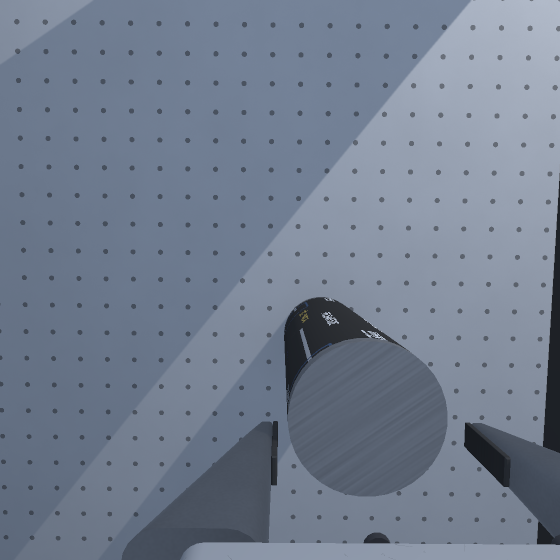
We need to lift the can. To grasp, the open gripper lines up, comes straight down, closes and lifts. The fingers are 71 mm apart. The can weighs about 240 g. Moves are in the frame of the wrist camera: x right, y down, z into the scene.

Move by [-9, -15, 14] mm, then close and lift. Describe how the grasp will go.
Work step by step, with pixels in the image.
Open fingertips: [255, 383] and [423, 383]
Their height above the table: 102 mm
Way in: clear.
The fingers overlap it by 32 mm from their tips.
Width at the pads: 53 mm
Once gripped, the pads press on it head-on.
Weight: about 240 g
Center of mass: [335, 360], 1 mm horizontally from the middle of where it's gripped
The pads can hold that.
Answer: It's held firmly, and lifts cleanly.

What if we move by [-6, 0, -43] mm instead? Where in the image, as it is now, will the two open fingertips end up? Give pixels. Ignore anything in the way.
[255, 509] and [534, 511]

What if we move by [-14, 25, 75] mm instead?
[255, 418] and [373, 418]

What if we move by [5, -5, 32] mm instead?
[289, 393] and [438, 394]

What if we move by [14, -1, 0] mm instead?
[313, 430] and [499, 431]
